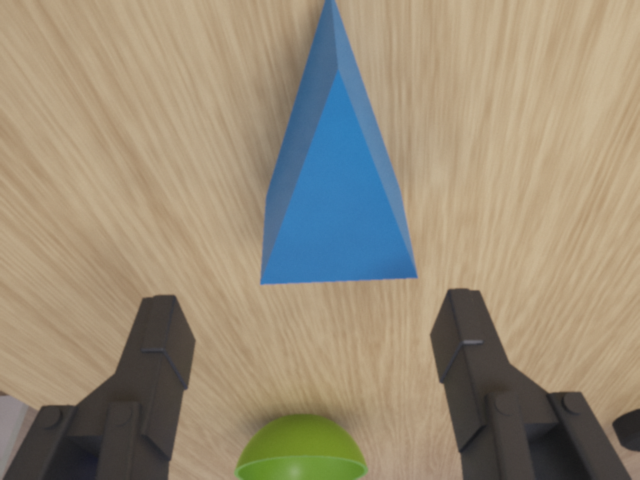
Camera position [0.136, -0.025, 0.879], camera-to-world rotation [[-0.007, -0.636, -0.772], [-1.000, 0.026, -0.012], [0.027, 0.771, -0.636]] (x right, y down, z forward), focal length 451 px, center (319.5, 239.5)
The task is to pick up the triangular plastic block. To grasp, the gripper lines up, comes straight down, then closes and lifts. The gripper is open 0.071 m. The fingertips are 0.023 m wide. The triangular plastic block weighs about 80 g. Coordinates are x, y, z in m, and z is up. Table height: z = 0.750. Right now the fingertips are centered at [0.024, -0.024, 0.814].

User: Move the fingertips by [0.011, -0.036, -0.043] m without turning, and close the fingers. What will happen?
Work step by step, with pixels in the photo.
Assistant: Open fingertips: [311, 181] and [527, 178]
Their height above the table: 0.021 m
Way in: a finger hits the triangular plastic block at [311, 256].
Answer: A finger hits the triangular plastic block on the way in.

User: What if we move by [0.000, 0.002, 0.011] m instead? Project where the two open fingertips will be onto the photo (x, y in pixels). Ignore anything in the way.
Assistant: [171, 356] and [436, 350]

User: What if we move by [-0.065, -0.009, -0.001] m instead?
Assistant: [248, 399] and [427, 394]
